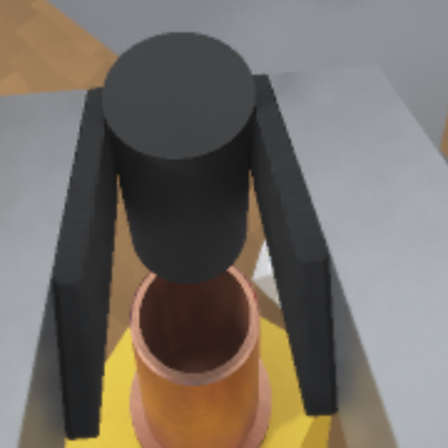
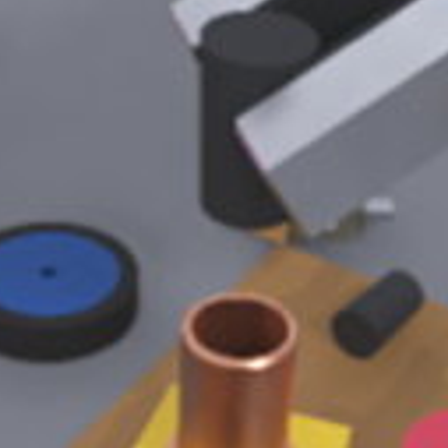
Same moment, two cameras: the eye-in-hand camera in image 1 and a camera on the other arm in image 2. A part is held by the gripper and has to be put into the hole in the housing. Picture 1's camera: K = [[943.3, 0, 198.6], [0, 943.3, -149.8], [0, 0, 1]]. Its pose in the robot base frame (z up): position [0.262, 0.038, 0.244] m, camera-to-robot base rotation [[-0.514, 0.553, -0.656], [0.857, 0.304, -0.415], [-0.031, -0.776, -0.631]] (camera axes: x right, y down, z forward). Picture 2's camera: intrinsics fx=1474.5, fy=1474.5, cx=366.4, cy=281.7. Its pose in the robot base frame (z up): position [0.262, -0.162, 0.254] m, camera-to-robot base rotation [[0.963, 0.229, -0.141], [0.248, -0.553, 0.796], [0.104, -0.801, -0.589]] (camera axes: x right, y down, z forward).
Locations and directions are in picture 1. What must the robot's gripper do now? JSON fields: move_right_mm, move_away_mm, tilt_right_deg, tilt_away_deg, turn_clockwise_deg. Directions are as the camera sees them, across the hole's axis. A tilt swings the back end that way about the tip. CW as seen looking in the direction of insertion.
{"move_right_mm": -0.1, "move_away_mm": 0.0, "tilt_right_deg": 0, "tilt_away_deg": 0, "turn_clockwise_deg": 0}
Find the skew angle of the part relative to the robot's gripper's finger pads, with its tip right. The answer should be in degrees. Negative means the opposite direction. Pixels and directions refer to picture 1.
+0.2
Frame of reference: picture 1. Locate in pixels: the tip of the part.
[189, 226]
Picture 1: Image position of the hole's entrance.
[194, 314]
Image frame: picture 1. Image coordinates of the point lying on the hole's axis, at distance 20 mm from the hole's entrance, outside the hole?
[188, 236]
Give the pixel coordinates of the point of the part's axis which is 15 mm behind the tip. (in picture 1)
[183, 153]
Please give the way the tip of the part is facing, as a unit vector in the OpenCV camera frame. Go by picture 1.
[0.03, 0.78, 0.63]
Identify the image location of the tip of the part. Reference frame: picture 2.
[249, 202]
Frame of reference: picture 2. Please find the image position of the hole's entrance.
[240, 327]
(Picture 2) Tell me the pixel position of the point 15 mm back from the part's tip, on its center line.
[254, 109]
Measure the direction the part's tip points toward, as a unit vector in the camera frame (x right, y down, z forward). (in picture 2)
[-0.10, 0.80, 0.59]
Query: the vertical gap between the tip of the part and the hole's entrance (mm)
22.2
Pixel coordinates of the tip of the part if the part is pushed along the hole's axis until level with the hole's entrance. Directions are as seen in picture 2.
[240, 327]
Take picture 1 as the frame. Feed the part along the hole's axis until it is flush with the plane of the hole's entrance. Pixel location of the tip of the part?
[195, 314]
